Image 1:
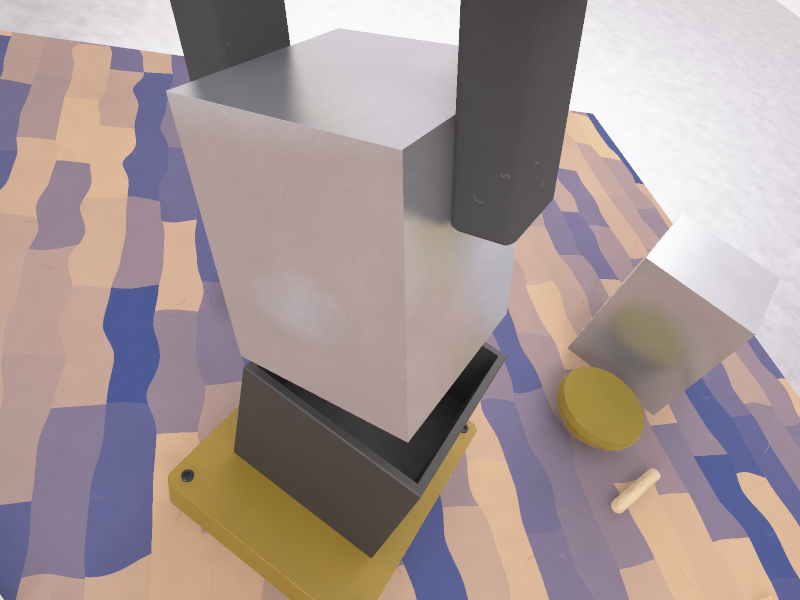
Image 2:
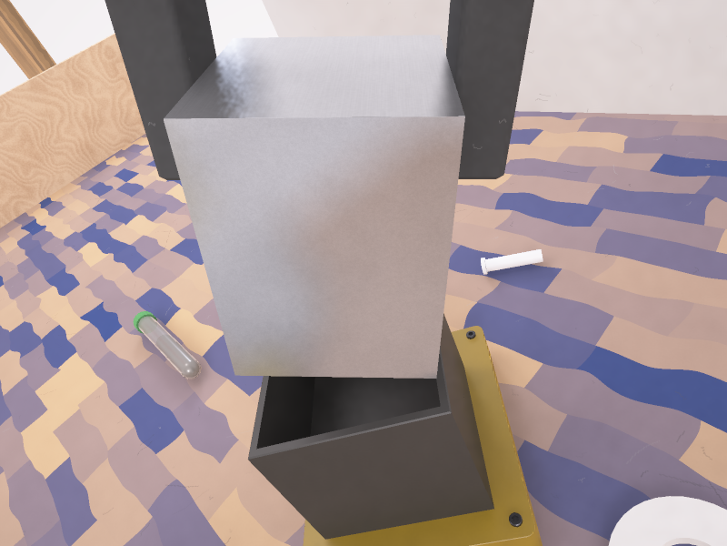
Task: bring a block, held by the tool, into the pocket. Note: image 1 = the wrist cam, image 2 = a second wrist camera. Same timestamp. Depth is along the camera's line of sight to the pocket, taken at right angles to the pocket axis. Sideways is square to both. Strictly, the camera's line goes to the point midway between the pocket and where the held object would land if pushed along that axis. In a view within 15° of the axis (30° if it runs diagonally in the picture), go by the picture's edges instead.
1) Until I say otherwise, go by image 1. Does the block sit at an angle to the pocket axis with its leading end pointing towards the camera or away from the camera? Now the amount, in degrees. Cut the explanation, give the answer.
5° towards

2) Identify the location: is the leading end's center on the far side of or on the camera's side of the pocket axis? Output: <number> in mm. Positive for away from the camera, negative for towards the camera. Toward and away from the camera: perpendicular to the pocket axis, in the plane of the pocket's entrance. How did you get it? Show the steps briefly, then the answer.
Image 1: leading end at (378, 334), pocket at (387, 360)
Image 2: leading end at (341, 308), pocket at (346, 354)
Let g be the gap along the axis, d the offset away from image 1's camera, and s the offset to the right in image 1
s ≈ -5.7 mm
In image 1 it looks 5.9 mm out along the axis: 0.6 g + 0.8 d + 0.02 s = 5.9
In image 2 it looks 13.0 mm out along the axis: 0.73 g - 0.67 d + 0.11 s = 13.0
Solving: g = 15.1 mm, d = -3.8 mm
Final answer: -3.8

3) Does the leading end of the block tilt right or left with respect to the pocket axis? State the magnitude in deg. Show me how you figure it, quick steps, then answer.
Leading end at (378, 334)
50 mm back along its center line: (368, 175)
If it were straight, that would be at (432, 203)
The difference has a component of 71.3 px left
At about 4.37 px/mm, that's 71.3 / 4.37 = 16.3 mm
Its top leans asin(16.3 / 50) = 19° that way, so its leading end points right
Final answer: 19° right

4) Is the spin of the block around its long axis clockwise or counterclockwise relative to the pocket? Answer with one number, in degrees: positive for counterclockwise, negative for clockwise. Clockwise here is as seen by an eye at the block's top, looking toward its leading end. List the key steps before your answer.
Across its leading end, its midline runs from (305, 302) to (463, 370)
Matched to the pocket, that would run from (302, 304) to (465, 367)
So it's rolled about 3° clockwise
Final answer: -3

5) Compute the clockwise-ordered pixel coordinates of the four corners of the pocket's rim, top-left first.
(256, 366), (363, 266), (498, 356), (417, 483)

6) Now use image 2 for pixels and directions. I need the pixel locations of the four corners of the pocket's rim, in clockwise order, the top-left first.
(279, 316), (420, 275), (440, 406), (256, 449)

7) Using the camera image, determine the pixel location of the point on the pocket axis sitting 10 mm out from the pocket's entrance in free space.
(334, 334)

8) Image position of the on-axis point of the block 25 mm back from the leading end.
(337, 243)

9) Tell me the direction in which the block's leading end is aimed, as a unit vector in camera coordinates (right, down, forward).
[0.02, 0.77, 0.63]

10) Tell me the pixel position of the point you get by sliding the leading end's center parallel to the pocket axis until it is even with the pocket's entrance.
(359, 339)

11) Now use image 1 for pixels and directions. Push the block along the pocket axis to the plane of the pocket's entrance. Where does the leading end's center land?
(366, 362)
